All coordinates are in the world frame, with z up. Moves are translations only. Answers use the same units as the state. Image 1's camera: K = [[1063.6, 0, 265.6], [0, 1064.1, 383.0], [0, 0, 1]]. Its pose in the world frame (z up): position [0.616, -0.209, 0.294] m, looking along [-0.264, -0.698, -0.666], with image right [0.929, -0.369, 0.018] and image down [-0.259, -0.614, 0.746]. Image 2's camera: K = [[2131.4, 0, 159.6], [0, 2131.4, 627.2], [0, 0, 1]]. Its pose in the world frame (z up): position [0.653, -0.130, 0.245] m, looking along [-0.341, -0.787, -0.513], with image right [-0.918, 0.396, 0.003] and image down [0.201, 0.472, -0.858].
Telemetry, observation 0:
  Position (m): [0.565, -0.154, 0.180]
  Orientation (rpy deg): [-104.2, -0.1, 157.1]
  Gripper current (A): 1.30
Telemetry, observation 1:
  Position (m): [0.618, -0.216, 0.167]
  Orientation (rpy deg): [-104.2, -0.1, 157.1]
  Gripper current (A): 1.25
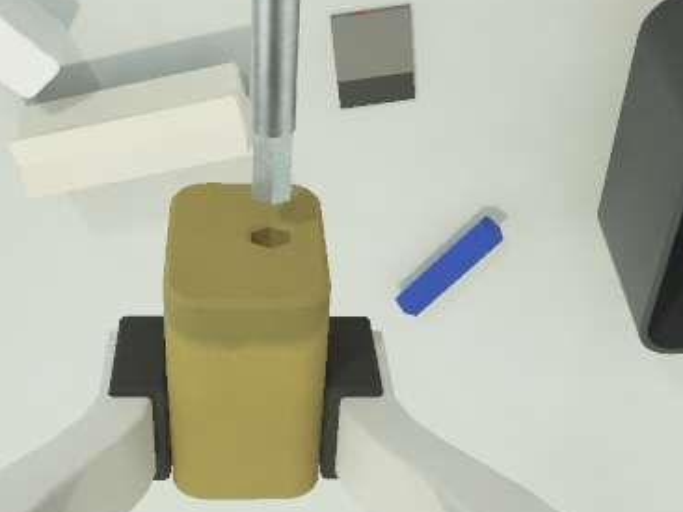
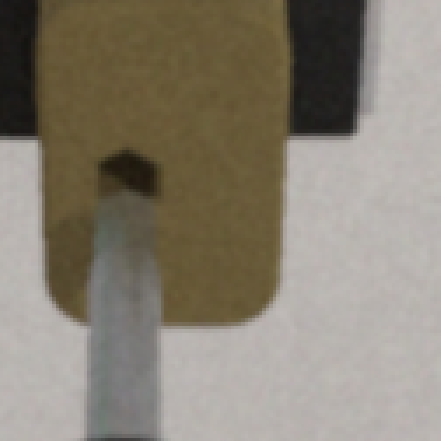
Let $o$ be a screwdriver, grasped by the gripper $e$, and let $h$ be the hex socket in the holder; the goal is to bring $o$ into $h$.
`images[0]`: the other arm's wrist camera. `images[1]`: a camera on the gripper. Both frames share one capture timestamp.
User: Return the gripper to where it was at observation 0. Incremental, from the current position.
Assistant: [-0.053, 0.062, 0.013]
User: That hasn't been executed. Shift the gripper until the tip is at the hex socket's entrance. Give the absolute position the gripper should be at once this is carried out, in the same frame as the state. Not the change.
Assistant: [0.616, -0.221, 0.168]
